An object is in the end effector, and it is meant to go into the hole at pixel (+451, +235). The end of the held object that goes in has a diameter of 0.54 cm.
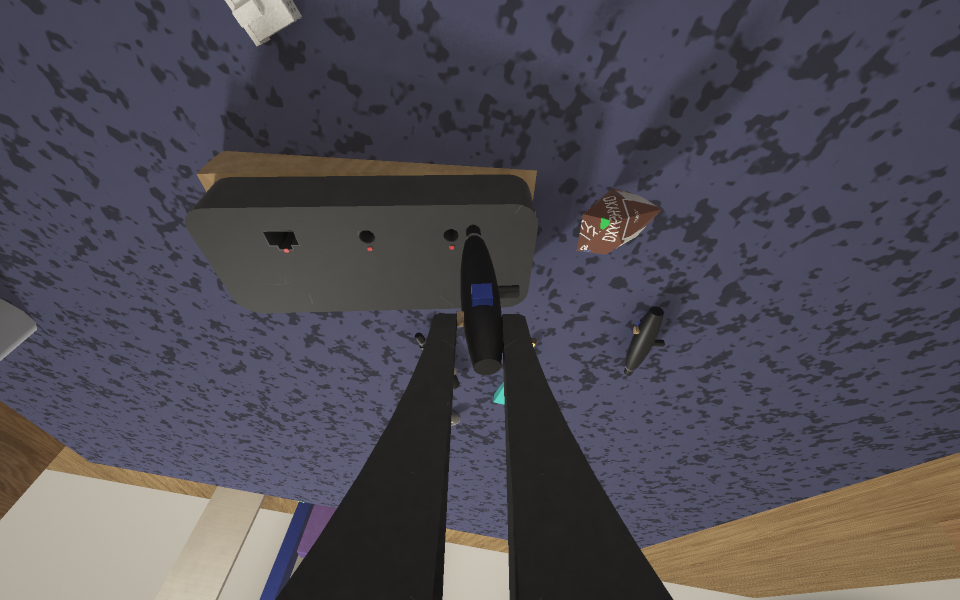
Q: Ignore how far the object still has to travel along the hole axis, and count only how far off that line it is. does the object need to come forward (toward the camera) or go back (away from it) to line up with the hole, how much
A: back, 11 mm
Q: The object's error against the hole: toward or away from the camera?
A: Toward
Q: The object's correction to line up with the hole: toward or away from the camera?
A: Away
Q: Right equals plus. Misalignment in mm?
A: 9 mm
